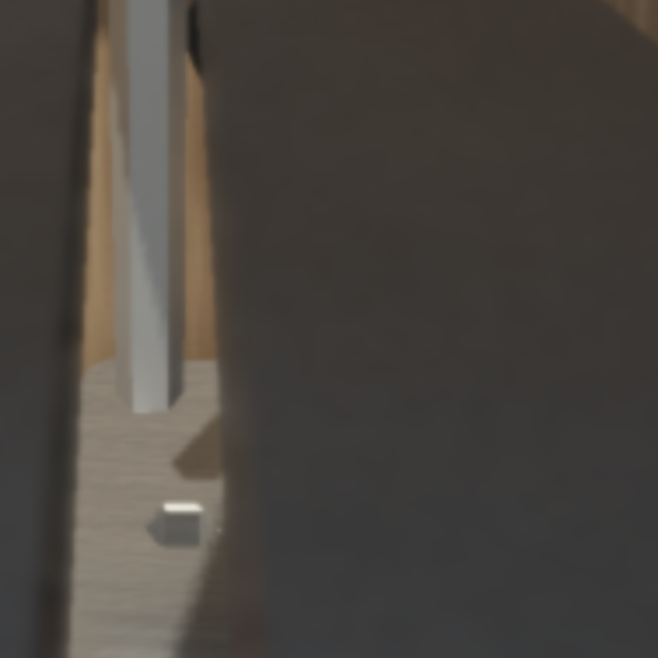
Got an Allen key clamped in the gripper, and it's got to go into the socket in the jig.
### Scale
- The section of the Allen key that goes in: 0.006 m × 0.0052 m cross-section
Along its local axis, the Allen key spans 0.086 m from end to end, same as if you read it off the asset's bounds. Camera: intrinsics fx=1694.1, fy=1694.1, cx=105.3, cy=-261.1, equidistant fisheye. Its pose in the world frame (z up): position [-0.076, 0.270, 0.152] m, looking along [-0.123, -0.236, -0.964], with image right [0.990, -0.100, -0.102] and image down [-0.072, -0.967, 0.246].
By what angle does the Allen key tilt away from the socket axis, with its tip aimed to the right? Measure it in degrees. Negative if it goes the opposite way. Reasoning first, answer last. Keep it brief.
Tip at [149, 395]
30 mm back along its center line: [148, 107]
If it were straight, that would be at [153, 95]
The difference has a component of 4.4 px to the left
At about 12.55 px/mm, that's 4.4 / 12.55 = 0.4 mm
Its back end leans asin(0.4 / 30) = 1° that way, so its tip points to the right
=> 1
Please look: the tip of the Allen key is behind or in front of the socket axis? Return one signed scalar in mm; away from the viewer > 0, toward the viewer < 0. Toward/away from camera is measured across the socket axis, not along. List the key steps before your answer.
Tip at [149, 395], socket at [180, 526]
Gap along the axis ≈ 15.1 mm
Pushed straight in, it lands at [148, 522]
Its miss has a component of 3.1 px away from the viewer
Scale that way ≈ 6.85 px/mm
Offset = 3.1 / 6.85 = 0.5 mm
=> 0.5
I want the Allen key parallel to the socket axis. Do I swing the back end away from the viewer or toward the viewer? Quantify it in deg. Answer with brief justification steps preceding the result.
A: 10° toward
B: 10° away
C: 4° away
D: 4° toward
Tip at [149, 395]
30 mm back along its center line: [148, 107]
If it were straight, that would be at [153, 95]
The difference has a component of 10.6 px toward the viewer
At about 5.57 px/mm, that's 10.6 / 5.57 = 1.9 mm
Its back end leans asin(1.9 / 30) = 4° that way, so its tip points away from the viewer
=> C
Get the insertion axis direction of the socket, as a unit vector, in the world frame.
[-0.10, -1.00, 0.00]
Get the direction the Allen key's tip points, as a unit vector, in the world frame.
[-0.09, -0.99, -0.06]
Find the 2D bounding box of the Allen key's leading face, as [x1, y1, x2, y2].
[117, 377, 181, 414]
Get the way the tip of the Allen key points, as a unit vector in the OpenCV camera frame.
[0.02, 0.95, 0.31]
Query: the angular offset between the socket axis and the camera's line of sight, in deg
49
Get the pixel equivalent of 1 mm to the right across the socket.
10.9
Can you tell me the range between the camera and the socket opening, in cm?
16.2 cm
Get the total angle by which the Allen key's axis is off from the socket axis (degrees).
4
